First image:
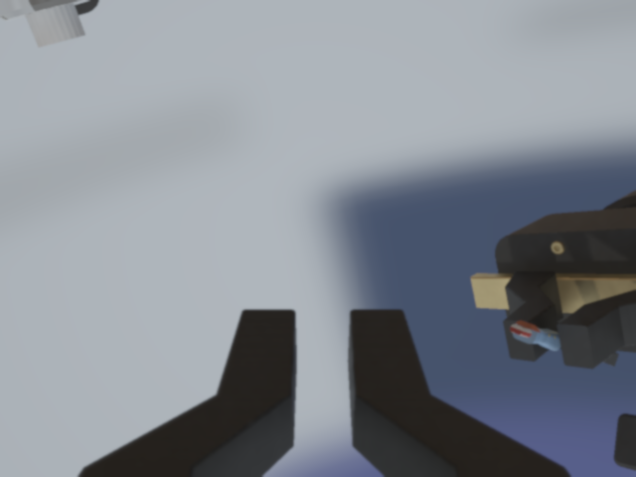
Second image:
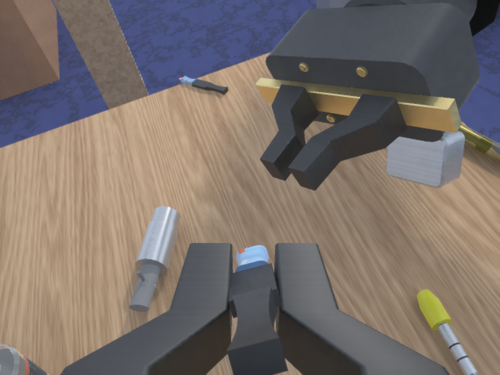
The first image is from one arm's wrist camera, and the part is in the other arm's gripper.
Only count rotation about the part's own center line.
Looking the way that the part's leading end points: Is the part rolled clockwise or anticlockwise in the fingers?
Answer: Anticlockwise
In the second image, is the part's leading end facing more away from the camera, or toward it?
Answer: Away
